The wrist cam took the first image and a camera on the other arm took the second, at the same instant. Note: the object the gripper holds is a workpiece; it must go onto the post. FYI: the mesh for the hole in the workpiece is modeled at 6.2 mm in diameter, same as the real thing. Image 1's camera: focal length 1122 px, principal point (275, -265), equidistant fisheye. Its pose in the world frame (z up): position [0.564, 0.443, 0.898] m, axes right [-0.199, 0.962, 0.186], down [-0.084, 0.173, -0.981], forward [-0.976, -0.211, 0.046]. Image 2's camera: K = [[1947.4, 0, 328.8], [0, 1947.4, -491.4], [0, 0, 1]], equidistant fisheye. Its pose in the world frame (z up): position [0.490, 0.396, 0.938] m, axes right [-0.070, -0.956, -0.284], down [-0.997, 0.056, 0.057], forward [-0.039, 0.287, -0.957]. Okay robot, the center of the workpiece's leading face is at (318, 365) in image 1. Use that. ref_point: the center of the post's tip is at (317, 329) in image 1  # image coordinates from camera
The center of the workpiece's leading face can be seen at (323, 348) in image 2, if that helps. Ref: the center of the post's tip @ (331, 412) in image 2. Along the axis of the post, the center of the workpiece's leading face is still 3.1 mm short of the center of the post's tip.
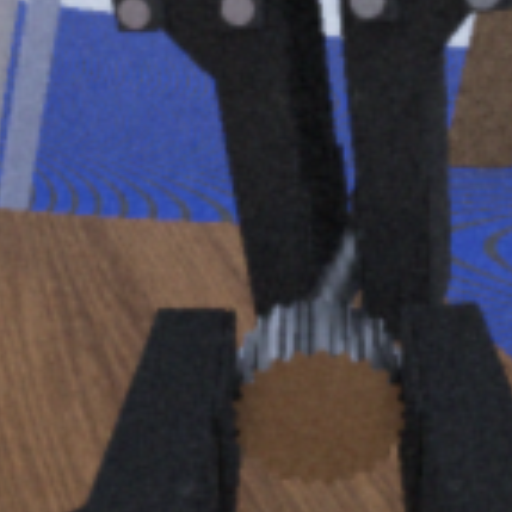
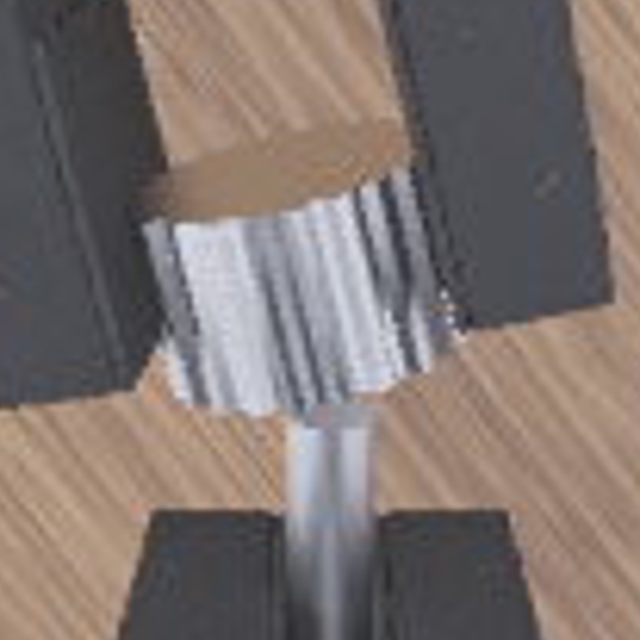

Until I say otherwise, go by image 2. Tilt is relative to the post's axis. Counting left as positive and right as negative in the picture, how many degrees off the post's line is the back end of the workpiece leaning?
14°
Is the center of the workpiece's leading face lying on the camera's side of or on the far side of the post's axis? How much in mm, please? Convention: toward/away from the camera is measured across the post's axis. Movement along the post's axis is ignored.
Far side, 3.8 mm
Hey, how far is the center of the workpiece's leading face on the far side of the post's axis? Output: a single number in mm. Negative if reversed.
+3.8
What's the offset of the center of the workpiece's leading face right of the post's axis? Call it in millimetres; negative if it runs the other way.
-0.5
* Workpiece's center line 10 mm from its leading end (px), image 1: (319, 406)
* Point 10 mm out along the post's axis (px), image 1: (298, 367)
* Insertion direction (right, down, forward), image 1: [0.26, -0.01, 0.96]
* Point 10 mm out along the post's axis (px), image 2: (332, 273)
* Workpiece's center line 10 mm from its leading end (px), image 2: (288, 212)
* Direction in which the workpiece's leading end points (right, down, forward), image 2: [0.23, 0.97, -0.07]
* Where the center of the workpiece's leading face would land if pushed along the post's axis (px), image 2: (323, 390)
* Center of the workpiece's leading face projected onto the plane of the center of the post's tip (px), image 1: (324, 353)
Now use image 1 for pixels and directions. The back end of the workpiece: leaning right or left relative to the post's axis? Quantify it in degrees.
Right, 13°
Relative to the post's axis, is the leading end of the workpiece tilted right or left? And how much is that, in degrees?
Left, 13°
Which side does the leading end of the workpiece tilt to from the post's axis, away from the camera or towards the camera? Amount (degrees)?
Away, 5°
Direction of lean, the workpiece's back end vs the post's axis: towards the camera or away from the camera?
Towards
